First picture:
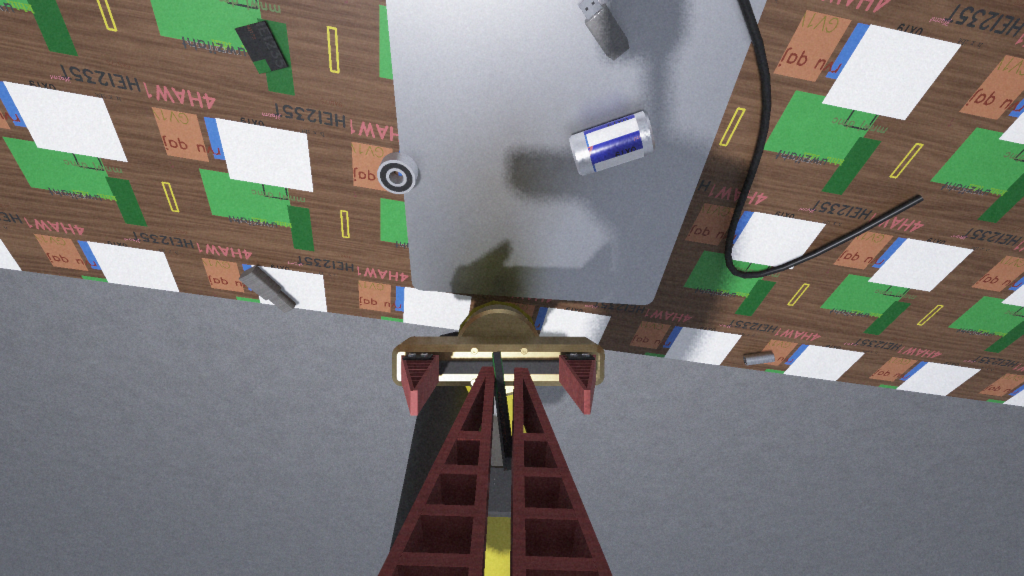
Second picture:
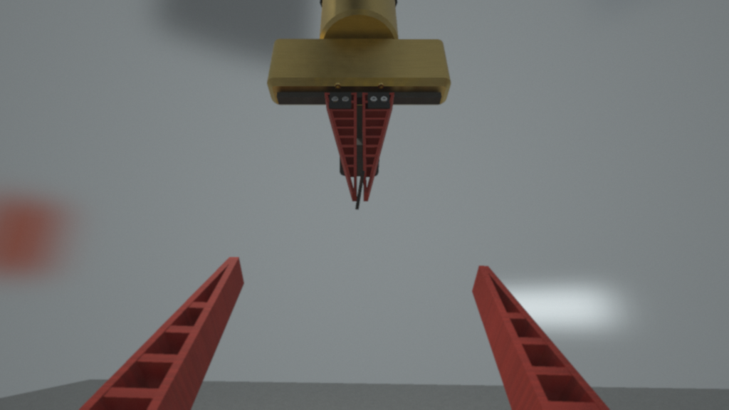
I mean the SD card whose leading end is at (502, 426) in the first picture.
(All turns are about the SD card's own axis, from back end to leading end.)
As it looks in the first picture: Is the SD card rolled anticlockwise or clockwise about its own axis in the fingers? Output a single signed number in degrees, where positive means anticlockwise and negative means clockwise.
9
